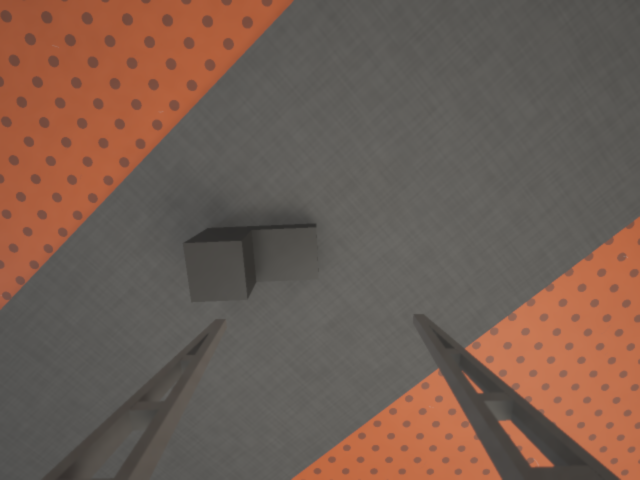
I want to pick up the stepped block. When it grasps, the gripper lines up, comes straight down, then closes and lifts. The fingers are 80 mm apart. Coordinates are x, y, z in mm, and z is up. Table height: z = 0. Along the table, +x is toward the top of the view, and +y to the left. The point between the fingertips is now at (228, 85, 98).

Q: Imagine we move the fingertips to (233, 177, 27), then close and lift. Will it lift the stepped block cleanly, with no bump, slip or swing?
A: No

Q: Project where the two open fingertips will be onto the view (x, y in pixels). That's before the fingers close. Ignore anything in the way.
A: (110, 263) and (237, 260)

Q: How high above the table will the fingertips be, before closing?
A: 27 mm
